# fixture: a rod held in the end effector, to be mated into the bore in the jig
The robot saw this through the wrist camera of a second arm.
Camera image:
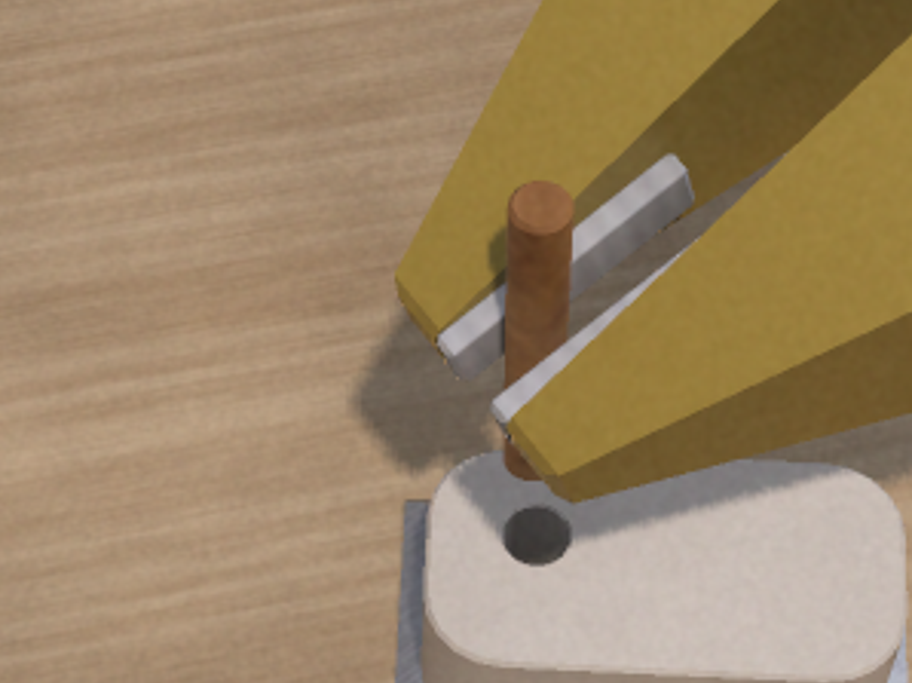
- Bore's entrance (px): [536, 534]
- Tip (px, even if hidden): [532, 459]
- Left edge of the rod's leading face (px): [507, 457]
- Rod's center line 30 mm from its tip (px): [539, 241]
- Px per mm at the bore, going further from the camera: 9.4
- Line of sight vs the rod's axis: 34 deg
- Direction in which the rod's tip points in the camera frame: [0.04, 0.40, 0.91]
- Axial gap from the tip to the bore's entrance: 14 mm
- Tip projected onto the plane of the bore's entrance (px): [524, 542]
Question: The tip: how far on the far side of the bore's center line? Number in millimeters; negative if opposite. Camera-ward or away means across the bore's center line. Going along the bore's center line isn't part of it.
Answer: -1
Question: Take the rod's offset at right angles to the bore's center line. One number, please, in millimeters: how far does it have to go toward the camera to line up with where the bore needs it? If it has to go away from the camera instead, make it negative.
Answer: -1 mm
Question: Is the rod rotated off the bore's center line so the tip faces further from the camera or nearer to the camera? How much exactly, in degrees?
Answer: Nearer, 1 deg
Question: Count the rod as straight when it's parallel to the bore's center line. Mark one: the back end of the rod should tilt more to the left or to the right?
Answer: right
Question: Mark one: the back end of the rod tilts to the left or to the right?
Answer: left
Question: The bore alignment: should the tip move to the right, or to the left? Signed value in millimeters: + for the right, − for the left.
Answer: 1
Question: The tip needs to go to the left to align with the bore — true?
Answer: No
